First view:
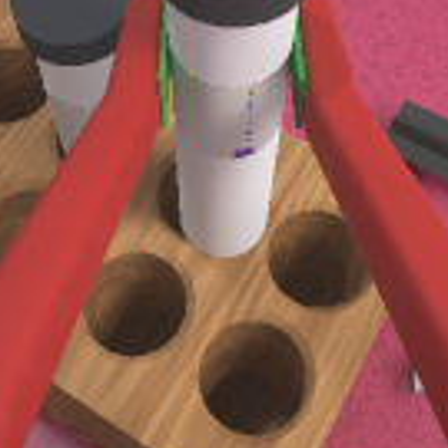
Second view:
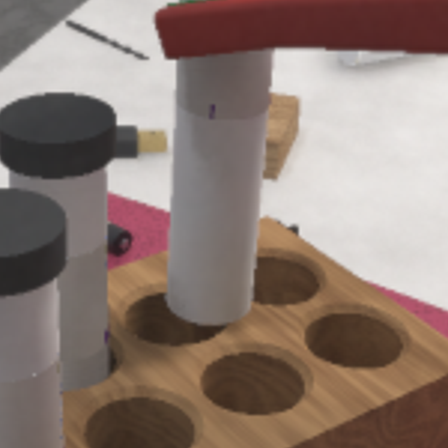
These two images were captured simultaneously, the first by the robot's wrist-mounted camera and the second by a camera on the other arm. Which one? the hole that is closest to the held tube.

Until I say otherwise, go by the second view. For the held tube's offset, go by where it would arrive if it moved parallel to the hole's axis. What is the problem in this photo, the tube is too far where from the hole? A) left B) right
B
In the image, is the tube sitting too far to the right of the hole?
Yes
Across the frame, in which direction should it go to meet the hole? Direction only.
left
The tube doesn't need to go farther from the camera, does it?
No, it doesn't.
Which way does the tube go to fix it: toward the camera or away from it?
Toward the camera, 2 mm.
